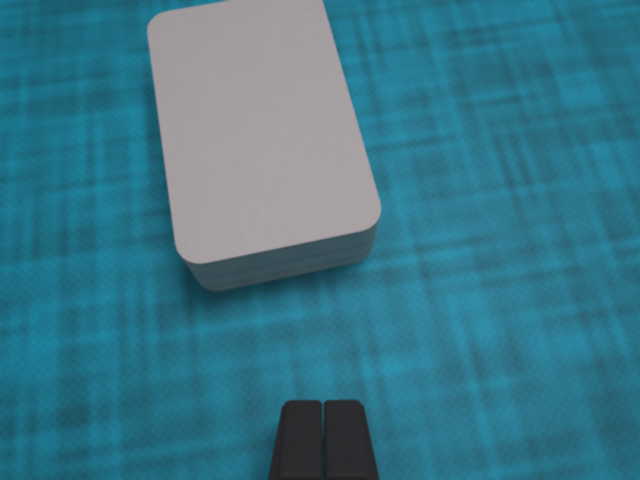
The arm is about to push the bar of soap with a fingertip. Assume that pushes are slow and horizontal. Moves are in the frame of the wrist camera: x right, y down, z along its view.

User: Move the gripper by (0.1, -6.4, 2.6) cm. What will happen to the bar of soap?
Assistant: It slides, and turns counterclockwise by about 15° (seen from above).
